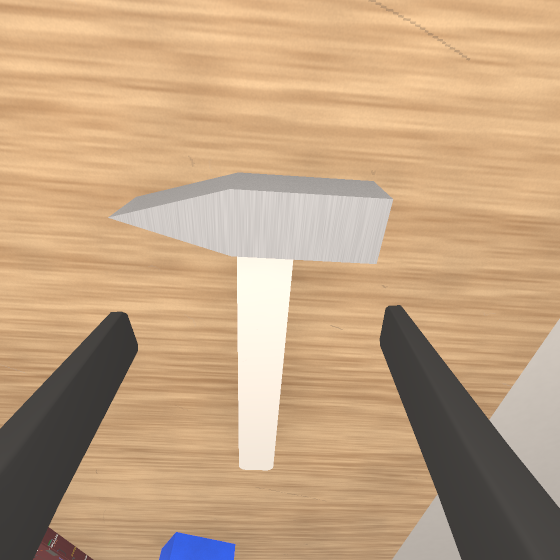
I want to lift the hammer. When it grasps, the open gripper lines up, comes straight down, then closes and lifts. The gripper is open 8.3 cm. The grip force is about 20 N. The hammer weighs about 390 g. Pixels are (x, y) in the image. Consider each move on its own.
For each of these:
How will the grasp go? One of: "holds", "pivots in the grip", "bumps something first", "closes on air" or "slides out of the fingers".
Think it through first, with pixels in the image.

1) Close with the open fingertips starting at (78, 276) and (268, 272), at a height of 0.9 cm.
Way in: a finger hits the hammer at (274, 269).
Answer: bumps something first

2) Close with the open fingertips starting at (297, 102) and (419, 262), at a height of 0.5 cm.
Way in: clear.
The fingers overlap it by 1.9 cm from their tips.
They meet a corner or a slope.
That's too steep for friction to hold.
Answer: slides out of the fingers
